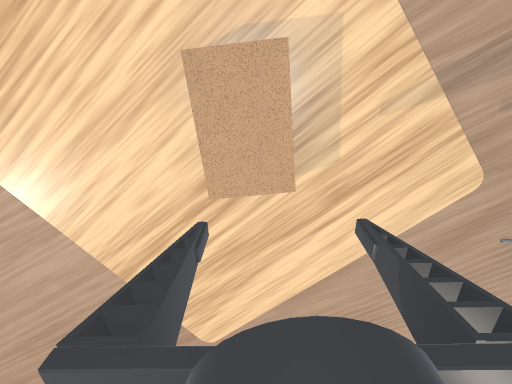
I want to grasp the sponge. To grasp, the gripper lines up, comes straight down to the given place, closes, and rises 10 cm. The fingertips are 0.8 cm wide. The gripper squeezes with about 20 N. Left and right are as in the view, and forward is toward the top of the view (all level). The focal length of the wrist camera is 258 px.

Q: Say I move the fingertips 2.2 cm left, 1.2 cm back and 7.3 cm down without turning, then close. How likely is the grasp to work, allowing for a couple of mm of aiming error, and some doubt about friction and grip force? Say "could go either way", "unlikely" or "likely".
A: could go either way
